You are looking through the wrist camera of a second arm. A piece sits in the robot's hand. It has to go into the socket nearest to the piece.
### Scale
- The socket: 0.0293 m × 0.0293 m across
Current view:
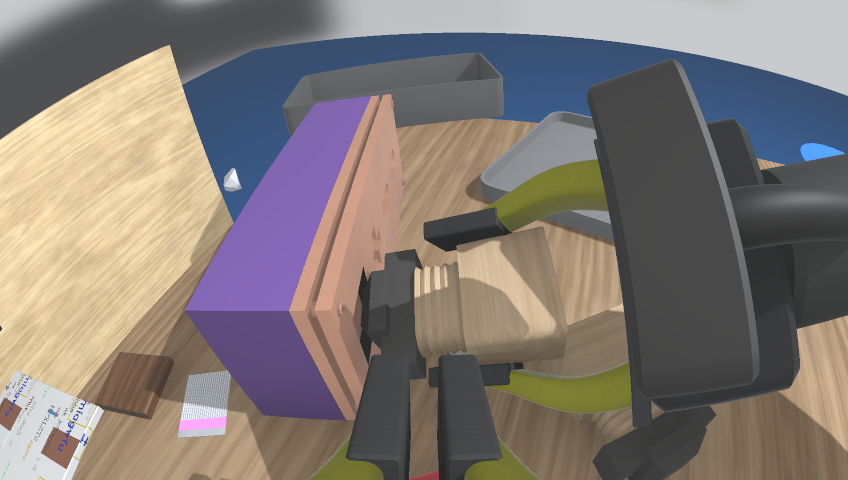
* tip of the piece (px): [368, 317]
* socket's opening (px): [365, 316]
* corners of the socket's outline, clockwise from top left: [363, 265], [375, 312], [368, 365], [352, 320]
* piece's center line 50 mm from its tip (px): [495, 301]
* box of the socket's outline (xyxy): [352, 265, 375, 365]
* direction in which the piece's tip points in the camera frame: [-0.97, 0.16, 0.16]
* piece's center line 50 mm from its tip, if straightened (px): [495, 311]
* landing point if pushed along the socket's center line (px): [362, 317]
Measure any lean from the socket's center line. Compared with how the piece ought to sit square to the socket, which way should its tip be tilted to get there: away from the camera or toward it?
Toward it
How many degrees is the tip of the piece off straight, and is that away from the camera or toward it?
5°, away from the camera
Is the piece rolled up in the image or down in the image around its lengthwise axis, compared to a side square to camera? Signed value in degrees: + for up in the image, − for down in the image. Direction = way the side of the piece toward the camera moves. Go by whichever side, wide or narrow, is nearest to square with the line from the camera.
29
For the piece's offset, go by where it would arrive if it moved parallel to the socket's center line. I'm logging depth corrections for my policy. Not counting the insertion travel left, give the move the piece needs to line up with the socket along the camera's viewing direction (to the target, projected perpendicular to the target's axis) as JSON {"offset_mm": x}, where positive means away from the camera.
{"offset_mm": 5.1}
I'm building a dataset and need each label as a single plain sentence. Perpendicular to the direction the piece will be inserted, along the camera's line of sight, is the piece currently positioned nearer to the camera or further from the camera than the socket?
It is positioned nearer to the camera.
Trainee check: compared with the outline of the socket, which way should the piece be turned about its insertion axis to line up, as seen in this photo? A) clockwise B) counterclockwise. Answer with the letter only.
A
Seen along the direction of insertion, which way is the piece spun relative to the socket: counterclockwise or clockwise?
It's spun counterclockwise.
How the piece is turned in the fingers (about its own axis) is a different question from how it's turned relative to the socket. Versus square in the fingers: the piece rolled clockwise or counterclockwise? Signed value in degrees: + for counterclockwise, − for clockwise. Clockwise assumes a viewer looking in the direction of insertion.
-20
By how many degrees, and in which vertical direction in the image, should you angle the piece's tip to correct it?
5° up
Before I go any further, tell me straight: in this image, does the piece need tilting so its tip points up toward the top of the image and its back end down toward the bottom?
Yes
